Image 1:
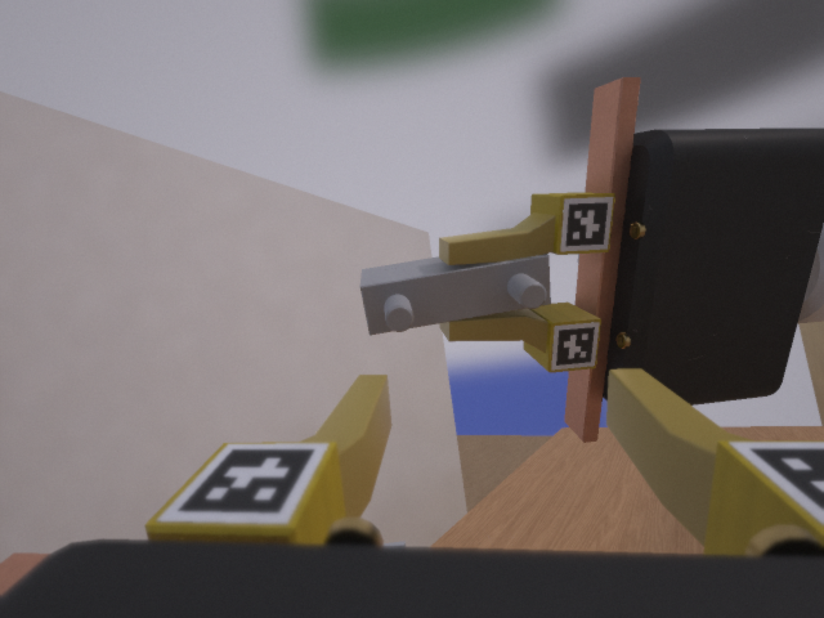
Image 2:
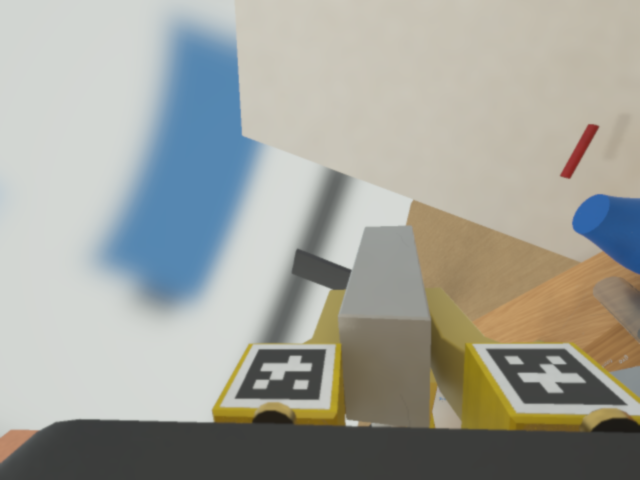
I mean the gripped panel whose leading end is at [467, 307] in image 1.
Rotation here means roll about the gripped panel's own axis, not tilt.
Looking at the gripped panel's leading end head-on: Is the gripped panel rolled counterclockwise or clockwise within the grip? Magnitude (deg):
7° counterclockwise

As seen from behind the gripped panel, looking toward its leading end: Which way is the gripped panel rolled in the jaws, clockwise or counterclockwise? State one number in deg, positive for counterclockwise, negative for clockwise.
-7

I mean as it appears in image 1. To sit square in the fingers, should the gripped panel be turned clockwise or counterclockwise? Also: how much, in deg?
7° clockwise
